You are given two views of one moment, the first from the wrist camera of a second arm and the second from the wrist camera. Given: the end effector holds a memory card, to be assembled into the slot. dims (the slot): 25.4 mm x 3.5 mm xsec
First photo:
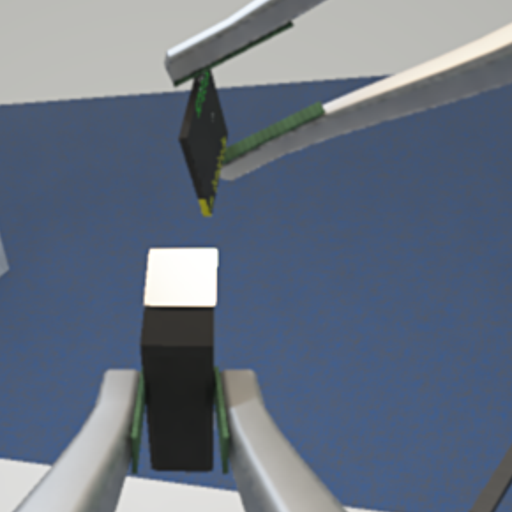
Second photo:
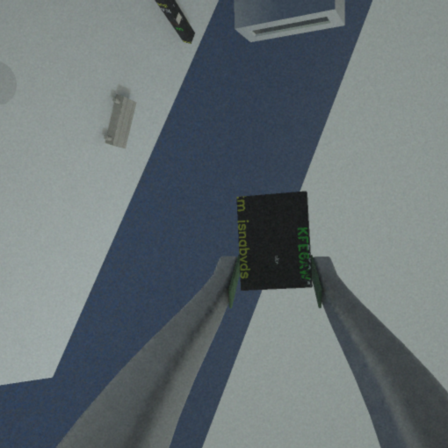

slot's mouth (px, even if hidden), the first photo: (185, 318)
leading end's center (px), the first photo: (195, 179)
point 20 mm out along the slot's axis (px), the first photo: (189, 249)
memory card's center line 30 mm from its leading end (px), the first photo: (213, 101)
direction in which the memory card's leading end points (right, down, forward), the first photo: [-0.16, 0.80, -0.58]
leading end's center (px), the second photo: (271, 194)
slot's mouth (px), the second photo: (289, 27)
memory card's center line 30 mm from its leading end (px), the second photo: (276, 283)
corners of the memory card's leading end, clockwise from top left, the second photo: (236, 196), (306, 190), (307, 191), (238, 197)
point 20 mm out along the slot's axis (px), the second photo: (289, 91)
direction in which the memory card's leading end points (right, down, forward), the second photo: [-0.05, -1.00, 0.06]
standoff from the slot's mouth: 52.9 mm
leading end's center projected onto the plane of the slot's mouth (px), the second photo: (270, 30)
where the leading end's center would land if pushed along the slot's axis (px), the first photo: (186, 342)
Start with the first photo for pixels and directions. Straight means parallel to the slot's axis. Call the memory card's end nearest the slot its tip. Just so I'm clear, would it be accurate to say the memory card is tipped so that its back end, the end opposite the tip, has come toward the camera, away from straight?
Yes
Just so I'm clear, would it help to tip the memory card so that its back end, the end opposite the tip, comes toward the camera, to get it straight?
No
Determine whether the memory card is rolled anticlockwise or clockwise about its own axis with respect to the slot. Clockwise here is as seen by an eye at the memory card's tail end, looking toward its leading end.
clockwise
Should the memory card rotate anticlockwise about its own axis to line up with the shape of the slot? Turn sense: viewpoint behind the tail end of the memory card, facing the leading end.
yes
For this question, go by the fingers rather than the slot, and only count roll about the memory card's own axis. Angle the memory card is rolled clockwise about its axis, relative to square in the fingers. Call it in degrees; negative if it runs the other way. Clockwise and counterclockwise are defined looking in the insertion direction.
-11
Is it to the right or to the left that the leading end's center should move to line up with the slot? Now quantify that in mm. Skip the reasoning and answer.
left, 0.5 mm
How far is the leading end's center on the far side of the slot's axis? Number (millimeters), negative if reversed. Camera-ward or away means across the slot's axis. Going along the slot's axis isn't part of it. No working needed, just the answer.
6.4
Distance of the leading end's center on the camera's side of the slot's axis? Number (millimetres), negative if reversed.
-6.4
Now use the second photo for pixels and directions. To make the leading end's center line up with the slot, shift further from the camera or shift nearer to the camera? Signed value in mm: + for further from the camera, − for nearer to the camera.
-2.4
